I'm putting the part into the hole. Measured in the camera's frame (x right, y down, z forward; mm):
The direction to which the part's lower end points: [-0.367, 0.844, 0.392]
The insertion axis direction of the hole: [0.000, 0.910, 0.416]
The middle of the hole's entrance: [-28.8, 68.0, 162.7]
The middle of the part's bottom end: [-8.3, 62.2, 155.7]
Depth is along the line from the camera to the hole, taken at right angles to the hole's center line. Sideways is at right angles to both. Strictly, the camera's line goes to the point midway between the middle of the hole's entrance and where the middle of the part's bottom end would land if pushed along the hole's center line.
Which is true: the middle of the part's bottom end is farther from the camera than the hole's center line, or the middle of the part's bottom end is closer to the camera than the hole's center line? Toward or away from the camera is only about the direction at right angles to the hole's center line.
closer
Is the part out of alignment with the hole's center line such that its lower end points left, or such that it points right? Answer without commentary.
left
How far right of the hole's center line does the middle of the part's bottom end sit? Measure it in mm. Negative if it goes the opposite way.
19.7
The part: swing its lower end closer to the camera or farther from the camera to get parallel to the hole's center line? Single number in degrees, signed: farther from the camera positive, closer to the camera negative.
-4
